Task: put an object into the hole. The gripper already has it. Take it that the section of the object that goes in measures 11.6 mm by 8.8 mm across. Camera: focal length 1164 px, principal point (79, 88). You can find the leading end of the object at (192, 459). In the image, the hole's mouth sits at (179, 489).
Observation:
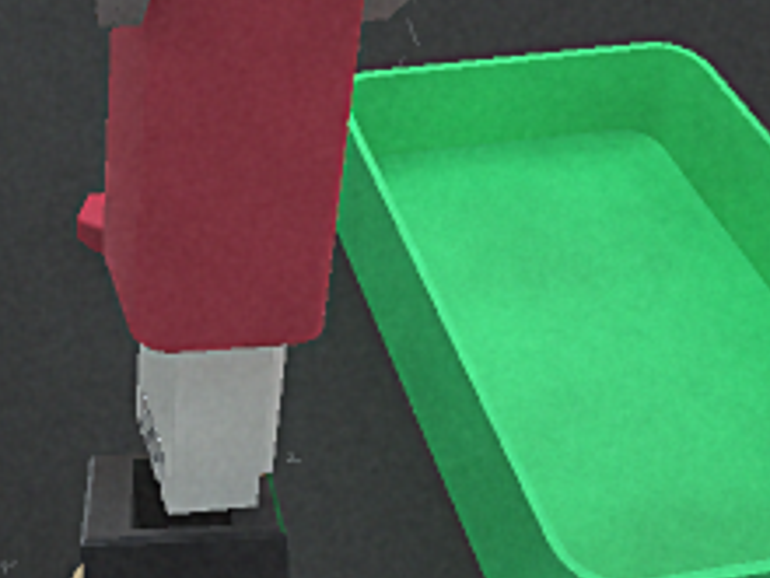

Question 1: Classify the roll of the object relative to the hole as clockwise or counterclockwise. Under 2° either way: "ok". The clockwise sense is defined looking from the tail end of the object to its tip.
Counterclockwise
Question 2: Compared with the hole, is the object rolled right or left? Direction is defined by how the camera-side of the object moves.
Right
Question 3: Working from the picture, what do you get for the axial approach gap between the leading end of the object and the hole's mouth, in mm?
2.0 mm
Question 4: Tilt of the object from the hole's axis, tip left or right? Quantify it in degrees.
Left, 7°
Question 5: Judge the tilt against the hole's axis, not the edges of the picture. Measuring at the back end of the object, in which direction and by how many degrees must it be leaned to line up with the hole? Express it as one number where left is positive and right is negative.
+7°
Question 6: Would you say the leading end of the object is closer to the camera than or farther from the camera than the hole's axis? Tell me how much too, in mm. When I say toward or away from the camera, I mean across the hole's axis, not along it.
Farther, 0.9 mm
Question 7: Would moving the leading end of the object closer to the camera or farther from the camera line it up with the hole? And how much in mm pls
Closer, 0.9 mm
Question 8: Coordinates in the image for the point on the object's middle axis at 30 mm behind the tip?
(221, 98)
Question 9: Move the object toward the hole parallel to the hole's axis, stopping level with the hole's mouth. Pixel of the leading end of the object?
(194, 484)
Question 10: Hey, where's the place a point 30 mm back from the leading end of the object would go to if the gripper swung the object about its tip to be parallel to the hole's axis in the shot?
(167, 70)
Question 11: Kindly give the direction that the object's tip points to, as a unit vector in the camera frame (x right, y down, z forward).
[-0.03, 0.93, 0.38]
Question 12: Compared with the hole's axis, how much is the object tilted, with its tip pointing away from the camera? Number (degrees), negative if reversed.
17
